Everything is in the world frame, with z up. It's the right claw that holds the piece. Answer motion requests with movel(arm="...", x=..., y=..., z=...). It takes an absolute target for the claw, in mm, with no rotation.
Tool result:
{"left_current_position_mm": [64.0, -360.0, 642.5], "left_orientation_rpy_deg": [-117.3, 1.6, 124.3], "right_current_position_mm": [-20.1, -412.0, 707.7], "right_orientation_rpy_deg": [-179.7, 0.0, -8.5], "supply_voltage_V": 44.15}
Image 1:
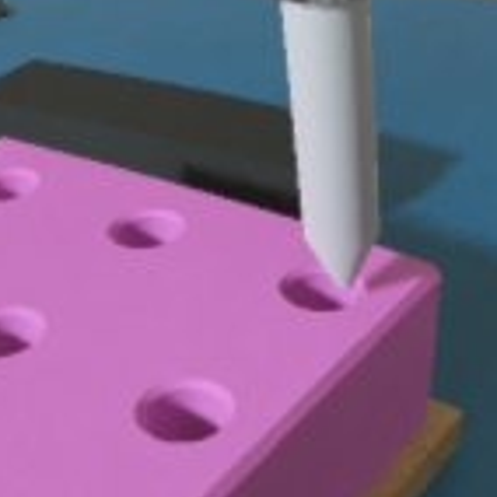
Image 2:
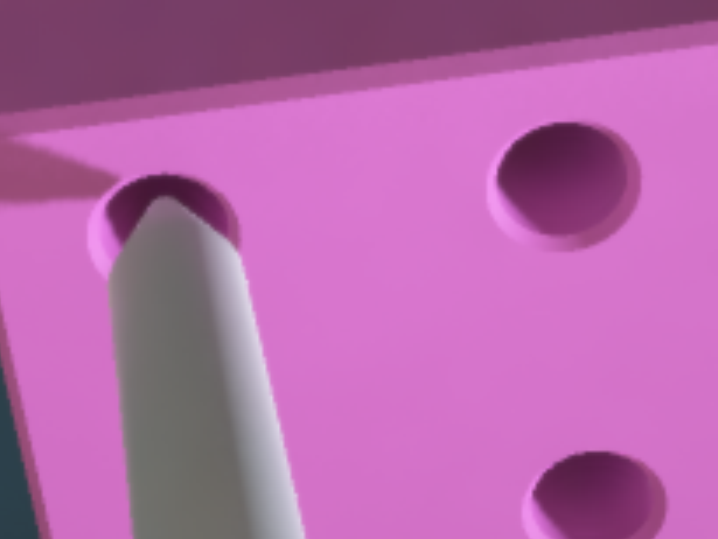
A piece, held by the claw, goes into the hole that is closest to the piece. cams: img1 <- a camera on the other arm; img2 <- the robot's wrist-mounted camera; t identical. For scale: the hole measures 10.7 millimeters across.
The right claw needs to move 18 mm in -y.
movel(arm="right", x=-20.1, y=-430.0, z=707.7)
